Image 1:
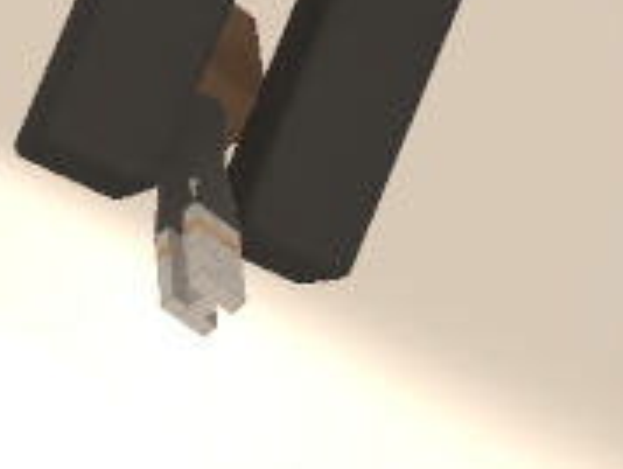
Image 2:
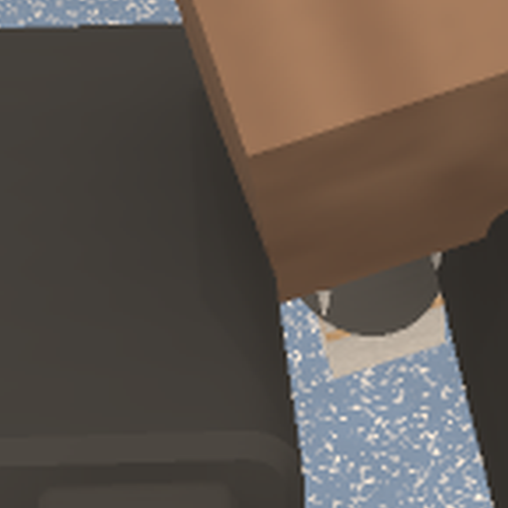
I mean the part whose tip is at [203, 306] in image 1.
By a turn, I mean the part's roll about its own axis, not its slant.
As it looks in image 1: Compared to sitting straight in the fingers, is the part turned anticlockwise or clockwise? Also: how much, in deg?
clockwise, 15°
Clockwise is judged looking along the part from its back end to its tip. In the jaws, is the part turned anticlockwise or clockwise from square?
anticlockwise
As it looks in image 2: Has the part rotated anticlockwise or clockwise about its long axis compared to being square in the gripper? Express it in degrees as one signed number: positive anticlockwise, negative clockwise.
15
